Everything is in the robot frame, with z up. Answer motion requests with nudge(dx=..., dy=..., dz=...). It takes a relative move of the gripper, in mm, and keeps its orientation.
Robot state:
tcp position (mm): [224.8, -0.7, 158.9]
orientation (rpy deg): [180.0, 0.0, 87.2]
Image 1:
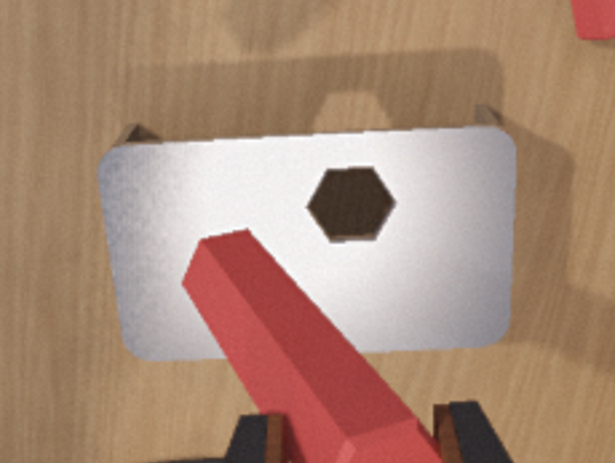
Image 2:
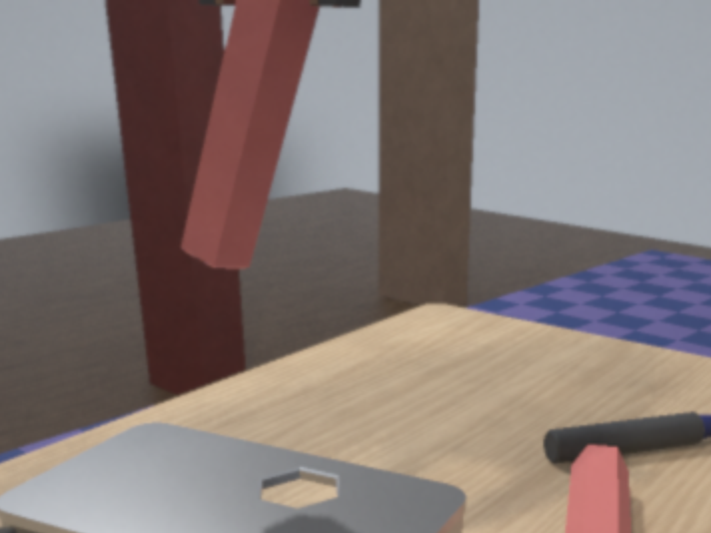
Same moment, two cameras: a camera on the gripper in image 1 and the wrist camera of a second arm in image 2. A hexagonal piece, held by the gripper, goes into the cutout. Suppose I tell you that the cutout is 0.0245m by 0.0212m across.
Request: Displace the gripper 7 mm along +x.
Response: nudge(dx=7.0, dy=0.0, dz=0.0)
